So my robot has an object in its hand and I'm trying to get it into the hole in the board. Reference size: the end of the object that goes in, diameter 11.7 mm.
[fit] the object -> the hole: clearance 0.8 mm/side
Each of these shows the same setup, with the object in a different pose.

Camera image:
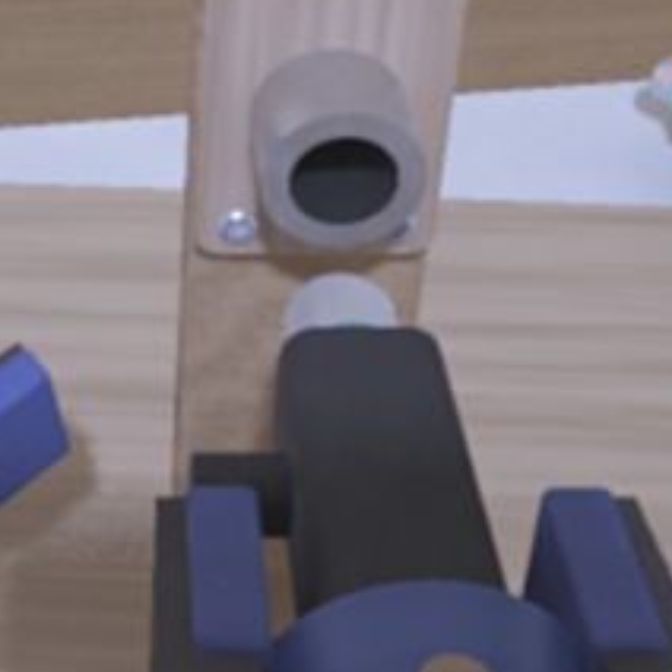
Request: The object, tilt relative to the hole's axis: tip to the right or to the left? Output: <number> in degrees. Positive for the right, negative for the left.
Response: 0
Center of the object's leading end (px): (336, 309)

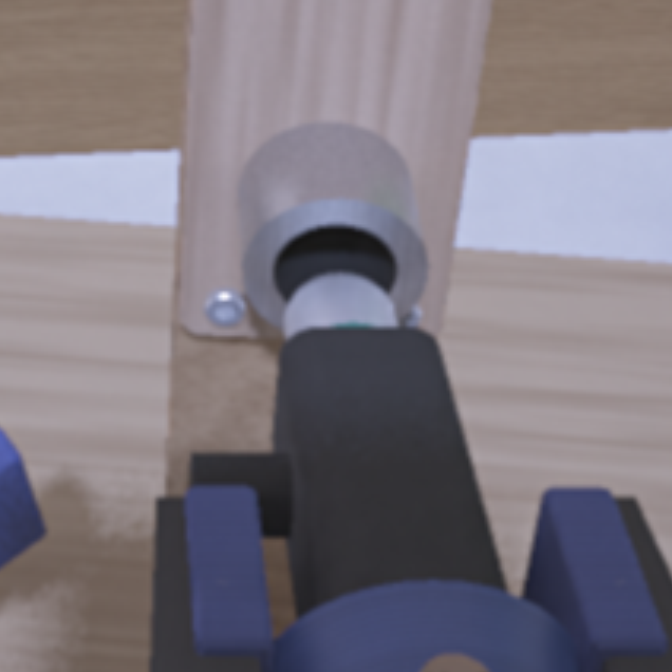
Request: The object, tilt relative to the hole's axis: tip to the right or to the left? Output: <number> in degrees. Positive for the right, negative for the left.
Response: -3
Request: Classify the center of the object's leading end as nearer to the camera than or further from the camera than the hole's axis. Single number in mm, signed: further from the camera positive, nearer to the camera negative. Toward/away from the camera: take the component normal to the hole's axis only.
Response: +2.7
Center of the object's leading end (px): (336, 309)

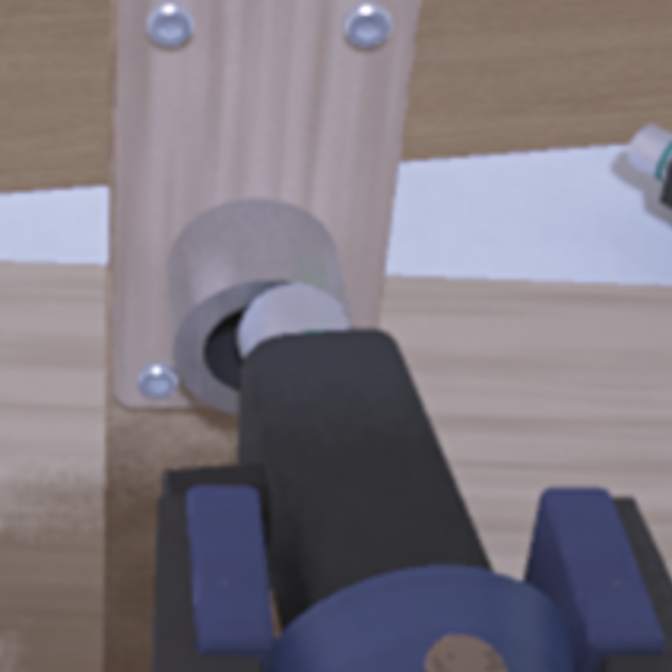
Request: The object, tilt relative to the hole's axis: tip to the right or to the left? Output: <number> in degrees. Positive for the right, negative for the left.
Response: -6
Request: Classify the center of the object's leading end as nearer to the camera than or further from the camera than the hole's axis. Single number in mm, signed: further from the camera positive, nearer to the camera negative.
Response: -4.3
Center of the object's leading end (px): (289, 321)
